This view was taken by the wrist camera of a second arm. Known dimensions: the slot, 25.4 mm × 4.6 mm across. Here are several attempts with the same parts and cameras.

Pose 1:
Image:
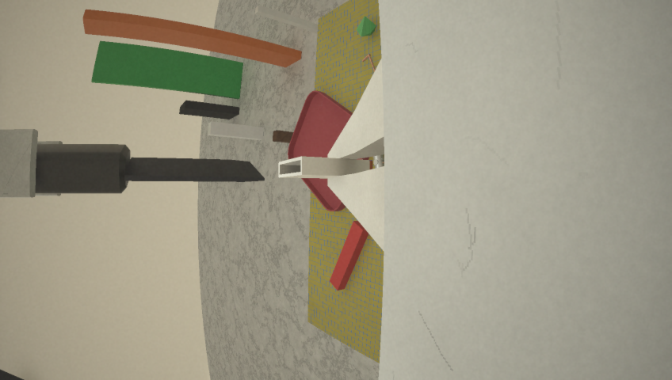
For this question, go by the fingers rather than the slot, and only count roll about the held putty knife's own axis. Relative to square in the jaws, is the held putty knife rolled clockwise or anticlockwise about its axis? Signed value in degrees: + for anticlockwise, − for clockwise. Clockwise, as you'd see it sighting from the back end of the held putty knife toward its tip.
-21
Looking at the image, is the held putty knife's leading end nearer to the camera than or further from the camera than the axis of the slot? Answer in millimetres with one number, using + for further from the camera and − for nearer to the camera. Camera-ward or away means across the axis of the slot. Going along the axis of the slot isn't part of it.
-2.5
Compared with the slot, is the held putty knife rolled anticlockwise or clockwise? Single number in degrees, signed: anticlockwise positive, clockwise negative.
-21
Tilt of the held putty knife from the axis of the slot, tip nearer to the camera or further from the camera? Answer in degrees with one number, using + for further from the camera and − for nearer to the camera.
+2
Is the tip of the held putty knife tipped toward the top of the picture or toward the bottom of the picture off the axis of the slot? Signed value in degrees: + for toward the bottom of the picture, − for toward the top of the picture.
0

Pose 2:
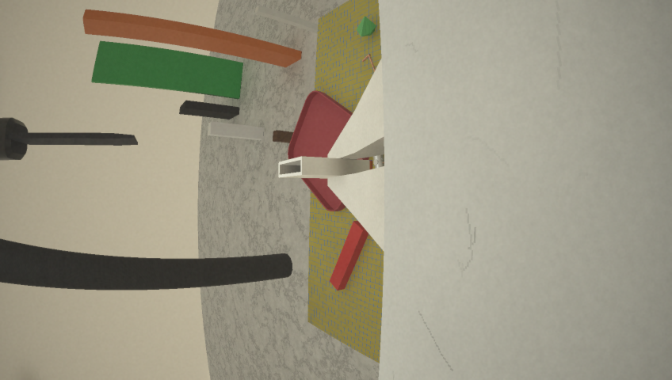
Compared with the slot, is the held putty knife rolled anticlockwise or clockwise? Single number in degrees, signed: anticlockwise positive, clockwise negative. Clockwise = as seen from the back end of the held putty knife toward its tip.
-2
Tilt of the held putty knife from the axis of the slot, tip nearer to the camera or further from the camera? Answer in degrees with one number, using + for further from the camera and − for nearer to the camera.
+3
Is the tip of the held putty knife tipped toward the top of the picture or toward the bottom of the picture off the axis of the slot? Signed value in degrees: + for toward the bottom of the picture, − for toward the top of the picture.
+1

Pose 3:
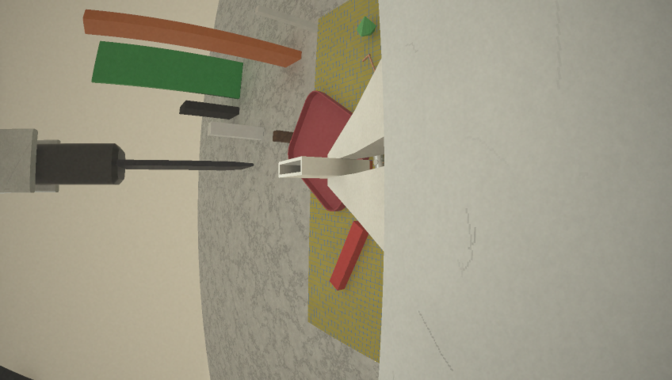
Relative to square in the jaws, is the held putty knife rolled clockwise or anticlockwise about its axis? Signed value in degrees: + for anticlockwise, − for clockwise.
0
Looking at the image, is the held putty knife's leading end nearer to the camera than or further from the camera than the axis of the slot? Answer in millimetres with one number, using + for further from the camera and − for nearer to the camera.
0.0
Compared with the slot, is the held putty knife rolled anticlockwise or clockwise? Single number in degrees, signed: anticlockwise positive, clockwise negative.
0
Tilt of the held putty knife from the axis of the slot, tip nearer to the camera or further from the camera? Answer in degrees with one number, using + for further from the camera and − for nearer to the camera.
0
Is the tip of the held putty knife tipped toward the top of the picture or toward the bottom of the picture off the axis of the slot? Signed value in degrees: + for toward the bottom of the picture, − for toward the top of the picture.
0
